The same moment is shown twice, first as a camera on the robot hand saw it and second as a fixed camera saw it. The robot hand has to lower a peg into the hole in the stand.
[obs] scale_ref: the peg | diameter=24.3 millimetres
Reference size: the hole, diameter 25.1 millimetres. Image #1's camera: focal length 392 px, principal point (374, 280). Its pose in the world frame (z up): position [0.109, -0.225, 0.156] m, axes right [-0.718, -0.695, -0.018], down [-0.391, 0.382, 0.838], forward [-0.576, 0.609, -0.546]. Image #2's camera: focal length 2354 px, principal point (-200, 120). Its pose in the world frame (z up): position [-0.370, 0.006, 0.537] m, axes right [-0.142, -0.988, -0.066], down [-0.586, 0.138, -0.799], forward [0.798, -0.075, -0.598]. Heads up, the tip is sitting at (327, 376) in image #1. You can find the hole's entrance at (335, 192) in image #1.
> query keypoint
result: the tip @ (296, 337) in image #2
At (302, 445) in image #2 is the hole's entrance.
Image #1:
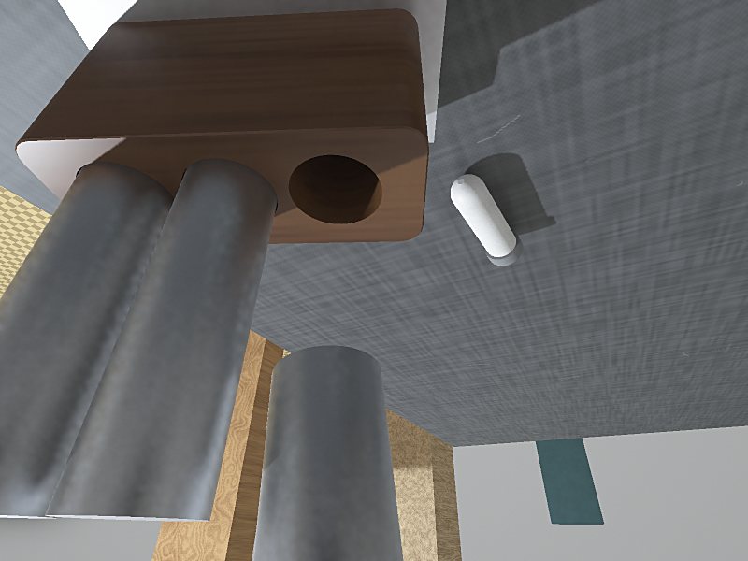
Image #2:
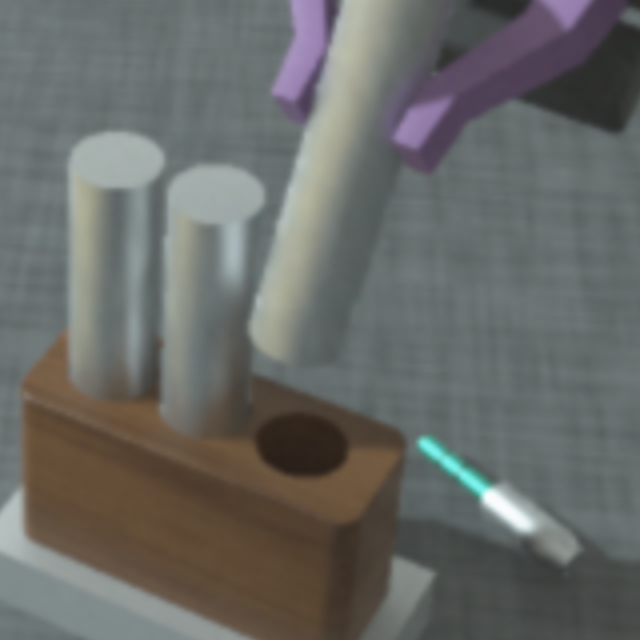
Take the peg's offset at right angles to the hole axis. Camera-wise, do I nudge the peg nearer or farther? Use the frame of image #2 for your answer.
farther

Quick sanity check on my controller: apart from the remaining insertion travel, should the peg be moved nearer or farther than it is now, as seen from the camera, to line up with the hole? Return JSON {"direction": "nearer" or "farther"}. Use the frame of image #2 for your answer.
{"direction": "farther"}

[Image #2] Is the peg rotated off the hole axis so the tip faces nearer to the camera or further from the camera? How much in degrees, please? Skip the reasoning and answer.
nearer, 7°

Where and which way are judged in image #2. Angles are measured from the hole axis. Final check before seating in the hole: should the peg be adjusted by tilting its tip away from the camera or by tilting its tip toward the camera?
It should be adjusted by tilting its tip 7° away from the camera.

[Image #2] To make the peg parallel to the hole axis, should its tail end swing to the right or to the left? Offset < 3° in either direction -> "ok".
left

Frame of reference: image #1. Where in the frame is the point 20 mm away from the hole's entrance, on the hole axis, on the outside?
(330, 252)

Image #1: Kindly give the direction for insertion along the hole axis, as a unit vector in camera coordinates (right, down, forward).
[0.02, -0.84, 0.55]

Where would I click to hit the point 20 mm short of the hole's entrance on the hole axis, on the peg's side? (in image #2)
(306, 391)

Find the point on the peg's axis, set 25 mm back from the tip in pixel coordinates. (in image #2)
(320, 259)

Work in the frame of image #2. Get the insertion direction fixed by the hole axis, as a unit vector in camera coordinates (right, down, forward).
[0.07, 0.80, 0.60]

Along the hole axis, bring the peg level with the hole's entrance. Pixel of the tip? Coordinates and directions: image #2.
(285, 468)

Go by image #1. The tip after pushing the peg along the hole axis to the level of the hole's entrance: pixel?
(341, 218)

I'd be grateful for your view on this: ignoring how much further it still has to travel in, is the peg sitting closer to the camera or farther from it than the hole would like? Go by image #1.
farther

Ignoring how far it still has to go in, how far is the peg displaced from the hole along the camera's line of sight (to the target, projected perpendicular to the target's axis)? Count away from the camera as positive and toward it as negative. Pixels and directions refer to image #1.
+10.1 mm
